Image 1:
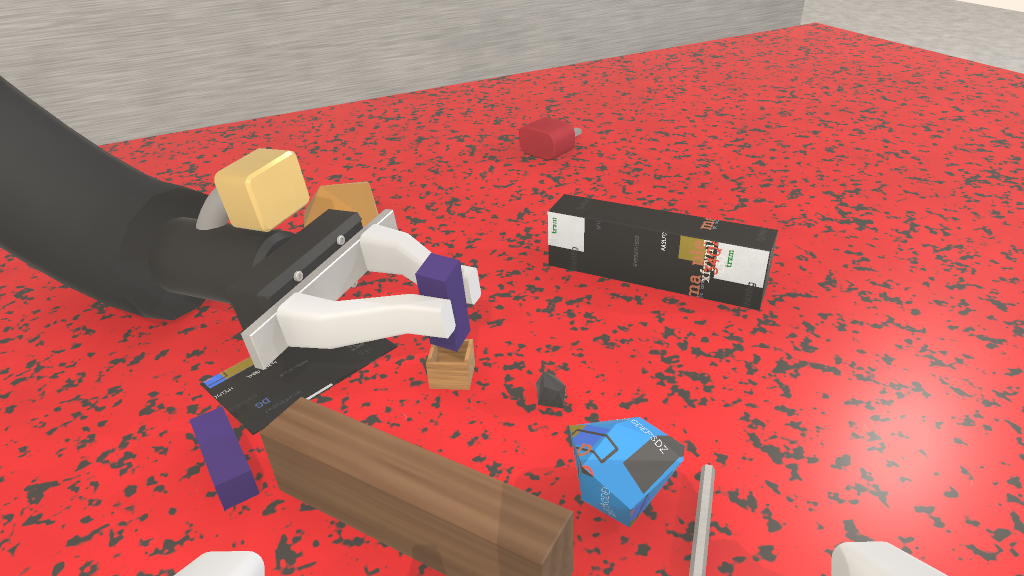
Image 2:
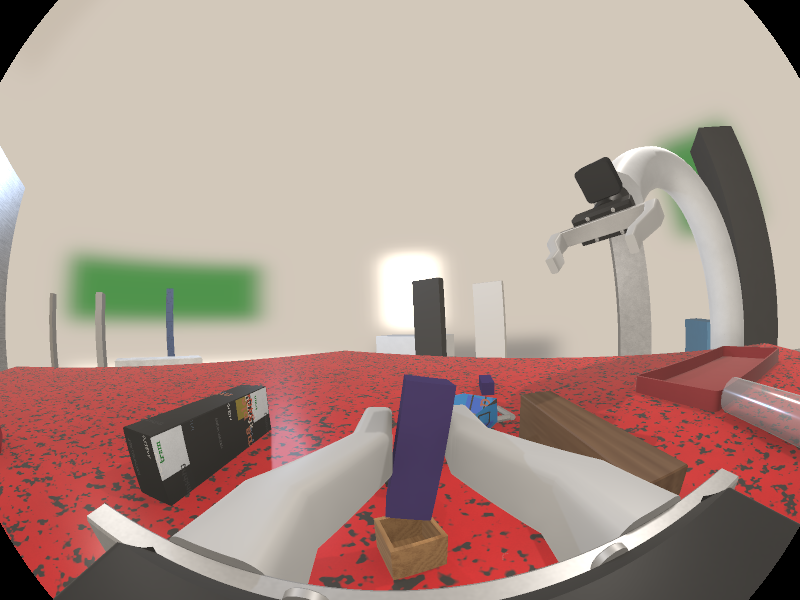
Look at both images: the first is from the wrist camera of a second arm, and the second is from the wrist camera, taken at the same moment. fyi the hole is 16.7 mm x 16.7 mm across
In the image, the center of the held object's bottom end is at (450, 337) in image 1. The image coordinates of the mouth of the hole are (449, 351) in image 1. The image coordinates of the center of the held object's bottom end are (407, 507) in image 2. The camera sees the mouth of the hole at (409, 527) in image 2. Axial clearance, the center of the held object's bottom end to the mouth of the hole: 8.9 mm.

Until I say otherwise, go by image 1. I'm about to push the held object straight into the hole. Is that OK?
No. Swing the held object's top 2° right and 11° farther from the camera, pivoting on its bottom. Roll it 18° counterclockwise, as seen from its top. Shift the held object 1.2 mm left. Then slide it straight in.
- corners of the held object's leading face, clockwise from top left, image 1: (444, 322), (470, 330), (457, 351), (430, 343)
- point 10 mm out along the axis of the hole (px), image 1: (447, 335)
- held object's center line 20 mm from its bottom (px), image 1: (445, 308)
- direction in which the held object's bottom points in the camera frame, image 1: [0.06, 0.71, 0.70]
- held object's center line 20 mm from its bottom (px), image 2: (416, 458)
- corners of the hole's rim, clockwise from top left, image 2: (379, 520), (421, 510), (441, 534), (394, 548)
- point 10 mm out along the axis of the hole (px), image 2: (408, 507)
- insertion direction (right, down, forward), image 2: [0.04, 1.00, -0.07]
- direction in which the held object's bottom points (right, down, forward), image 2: [-0.14, 0.98, -0.13]
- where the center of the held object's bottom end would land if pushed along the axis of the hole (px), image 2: (408, 525)
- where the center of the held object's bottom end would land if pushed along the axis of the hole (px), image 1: (452, 351)
